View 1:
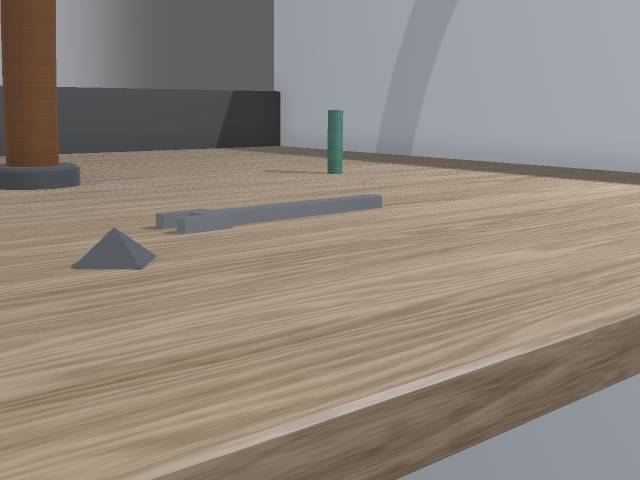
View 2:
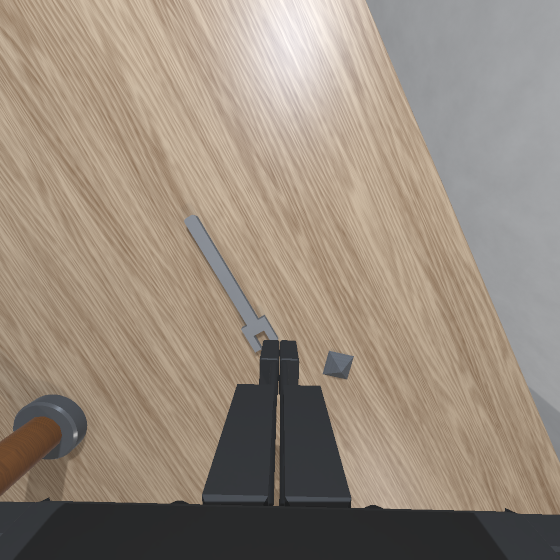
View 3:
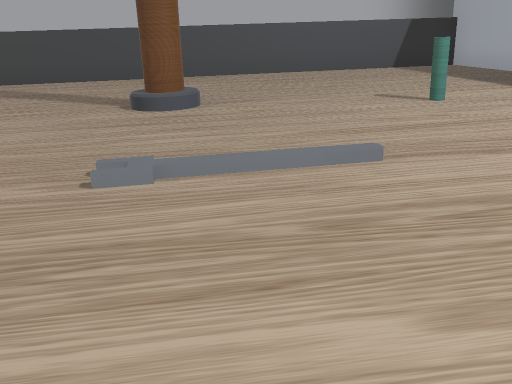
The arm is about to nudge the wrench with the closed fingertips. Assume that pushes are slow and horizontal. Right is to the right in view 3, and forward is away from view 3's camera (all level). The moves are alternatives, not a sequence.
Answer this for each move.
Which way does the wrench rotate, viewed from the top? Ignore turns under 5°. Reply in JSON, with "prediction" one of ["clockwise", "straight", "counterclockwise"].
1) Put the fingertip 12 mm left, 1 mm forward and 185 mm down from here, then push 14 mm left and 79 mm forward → {"prediction": "clockwise"}
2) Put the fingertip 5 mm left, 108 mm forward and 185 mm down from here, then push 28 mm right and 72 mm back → {"prediction": "counterclockwise"}
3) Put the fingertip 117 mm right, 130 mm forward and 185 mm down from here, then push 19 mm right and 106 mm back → {"prediction": "clockwise"}
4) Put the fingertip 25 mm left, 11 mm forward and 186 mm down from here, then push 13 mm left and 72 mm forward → {"prediction": "clockwise"}
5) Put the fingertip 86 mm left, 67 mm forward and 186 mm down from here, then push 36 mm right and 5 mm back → {"prediction": "straight"}
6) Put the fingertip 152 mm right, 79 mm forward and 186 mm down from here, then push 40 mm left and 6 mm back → {"prediction": "straight"}
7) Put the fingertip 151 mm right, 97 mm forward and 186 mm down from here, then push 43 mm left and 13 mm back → {"prediction": "straight"}
